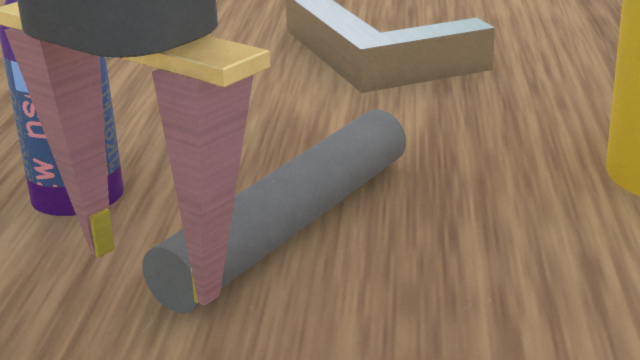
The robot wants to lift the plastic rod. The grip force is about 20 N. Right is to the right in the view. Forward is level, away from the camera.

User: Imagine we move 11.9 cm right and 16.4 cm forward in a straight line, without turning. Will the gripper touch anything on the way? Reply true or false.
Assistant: false
